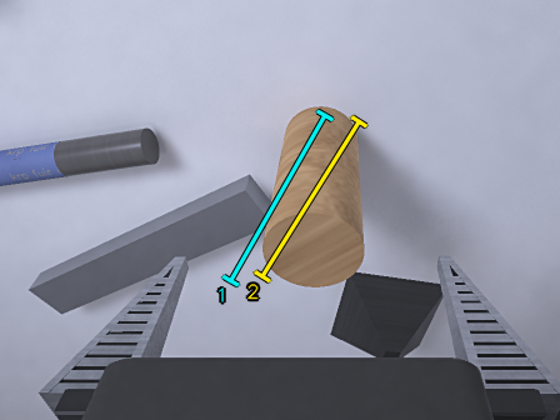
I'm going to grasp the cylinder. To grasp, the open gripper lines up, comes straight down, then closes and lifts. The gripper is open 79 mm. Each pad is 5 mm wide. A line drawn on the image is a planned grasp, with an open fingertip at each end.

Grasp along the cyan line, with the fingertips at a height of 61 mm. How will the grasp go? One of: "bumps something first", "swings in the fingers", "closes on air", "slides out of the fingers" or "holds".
slides out of the fingers
